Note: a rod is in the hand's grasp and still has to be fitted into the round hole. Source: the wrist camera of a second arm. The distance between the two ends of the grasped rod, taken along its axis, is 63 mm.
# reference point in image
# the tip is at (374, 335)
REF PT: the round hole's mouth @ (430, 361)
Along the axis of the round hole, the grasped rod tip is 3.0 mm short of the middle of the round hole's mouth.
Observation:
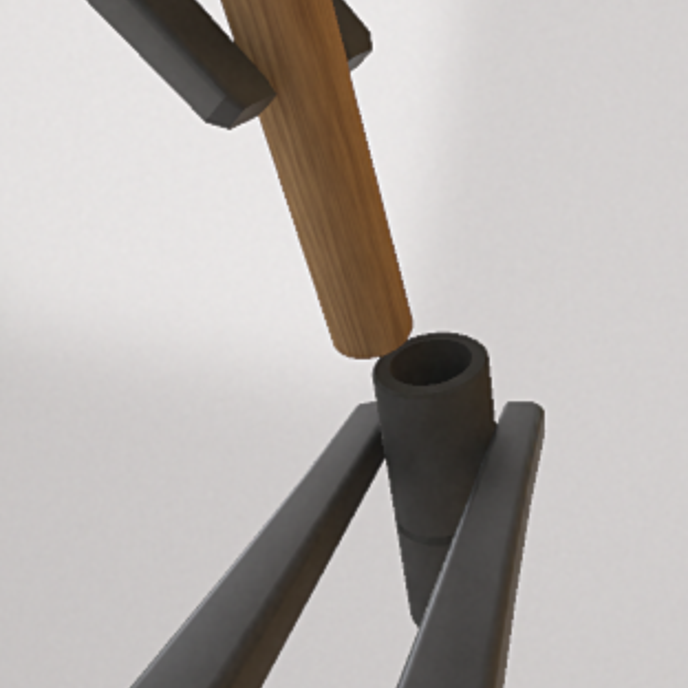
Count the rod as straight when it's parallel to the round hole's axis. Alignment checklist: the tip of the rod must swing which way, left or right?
left
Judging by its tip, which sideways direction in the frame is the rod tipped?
Right
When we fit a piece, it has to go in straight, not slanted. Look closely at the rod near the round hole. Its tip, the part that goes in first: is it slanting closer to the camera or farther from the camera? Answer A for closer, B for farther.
B
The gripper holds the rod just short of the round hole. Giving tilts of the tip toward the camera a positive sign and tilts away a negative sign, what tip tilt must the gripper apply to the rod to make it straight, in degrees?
+11°
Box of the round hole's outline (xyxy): [389, 339, 471, 385]
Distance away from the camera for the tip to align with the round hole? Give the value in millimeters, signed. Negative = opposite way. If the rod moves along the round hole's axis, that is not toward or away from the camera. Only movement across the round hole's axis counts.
-3.4
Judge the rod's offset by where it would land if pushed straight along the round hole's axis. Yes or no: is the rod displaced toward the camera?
No
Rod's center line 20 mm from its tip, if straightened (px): (351, 186)
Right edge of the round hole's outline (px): (471, 354)
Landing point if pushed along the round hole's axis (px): (377, 356)
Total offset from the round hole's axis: 6.9 mm
